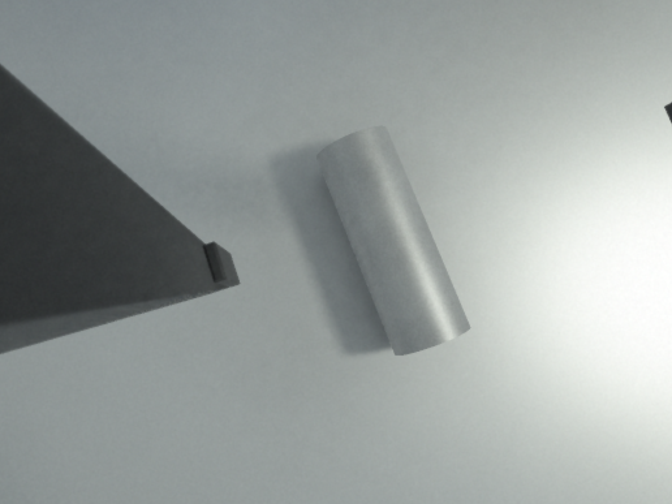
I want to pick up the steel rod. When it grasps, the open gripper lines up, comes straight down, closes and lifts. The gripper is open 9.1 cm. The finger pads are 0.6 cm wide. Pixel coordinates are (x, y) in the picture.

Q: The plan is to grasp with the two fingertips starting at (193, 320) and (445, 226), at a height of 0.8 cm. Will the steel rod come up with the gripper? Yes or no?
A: Yes
